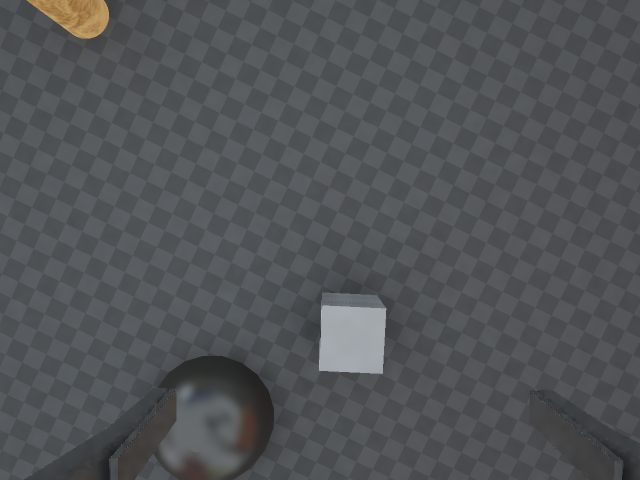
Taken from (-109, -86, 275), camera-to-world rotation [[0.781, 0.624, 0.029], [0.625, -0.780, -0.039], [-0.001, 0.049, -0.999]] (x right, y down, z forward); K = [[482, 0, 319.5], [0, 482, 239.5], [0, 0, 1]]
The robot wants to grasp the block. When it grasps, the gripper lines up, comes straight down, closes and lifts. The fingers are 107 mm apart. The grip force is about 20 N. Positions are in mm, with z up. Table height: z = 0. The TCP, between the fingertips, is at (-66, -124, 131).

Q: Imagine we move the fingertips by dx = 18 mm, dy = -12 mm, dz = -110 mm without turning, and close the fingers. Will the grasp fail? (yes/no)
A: no

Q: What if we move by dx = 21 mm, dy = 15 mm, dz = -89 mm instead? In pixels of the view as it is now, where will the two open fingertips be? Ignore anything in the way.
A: (284, 335) and (503, 336)

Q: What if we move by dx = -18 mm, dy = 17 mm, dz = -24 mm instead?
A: (186, 309) and (492, 310)

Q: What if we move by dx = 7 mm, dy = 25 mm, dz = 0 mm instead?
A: (247, 355) and (601, 356)
